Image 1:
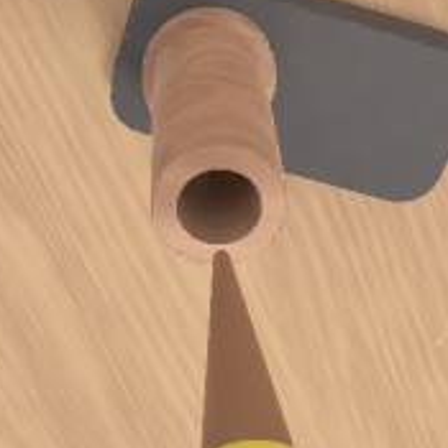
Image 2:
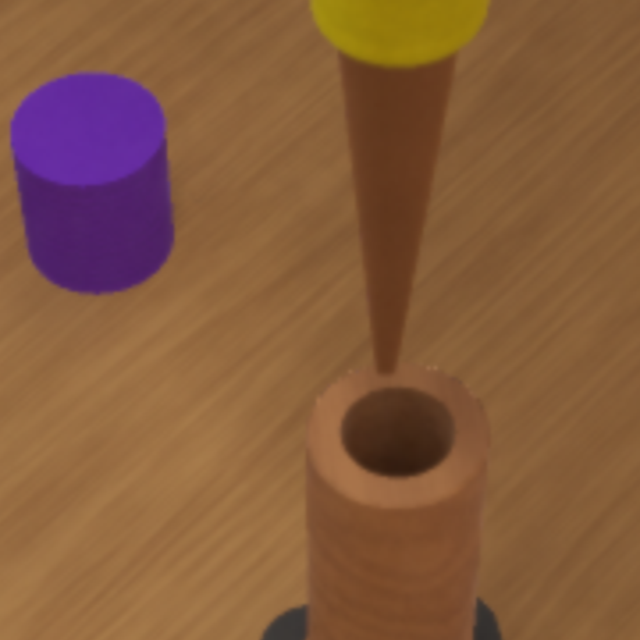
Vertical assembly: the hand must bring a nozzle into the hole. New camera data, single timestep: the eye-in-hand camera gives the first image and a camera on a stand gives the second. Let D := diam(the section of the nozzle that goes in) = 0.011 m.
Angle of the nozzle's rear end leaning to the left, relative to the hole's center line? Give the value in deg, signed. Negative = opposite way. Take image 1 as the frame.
-2
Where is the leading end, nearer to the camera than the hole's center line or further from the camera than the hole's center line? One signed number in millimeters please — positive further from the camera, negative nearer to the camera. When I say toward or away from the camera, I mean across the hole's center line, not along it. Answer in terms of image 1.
1.6
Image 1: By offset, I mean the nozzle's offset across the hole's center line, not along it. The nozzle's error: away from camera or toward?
Away from the camera.
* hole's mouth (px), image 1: [219, 207]
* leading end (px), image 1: [221, 256]
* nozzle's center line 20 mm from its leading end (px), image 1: [232, 339]
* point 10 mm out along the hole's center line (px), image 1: [221, 241]
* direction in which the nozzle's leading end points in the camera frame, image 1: [0.00, -0.55, 0.84]
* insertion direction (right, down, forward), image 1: [0.03, -0.54, 0.84]
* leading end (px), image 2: [385, 367]
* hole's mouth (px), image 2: [397, 431]
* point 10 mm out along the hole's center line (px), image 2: [400, 370]
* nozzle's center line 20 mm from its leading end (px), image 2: [390, 232]
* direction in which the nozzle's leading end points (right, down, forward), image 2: [0.05, 0.48, 0.88]
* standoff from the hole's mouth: 11.2 mm
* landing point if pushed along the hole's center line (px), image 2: [383, 436]
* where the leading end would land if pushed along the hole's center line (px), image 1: [218, 217]
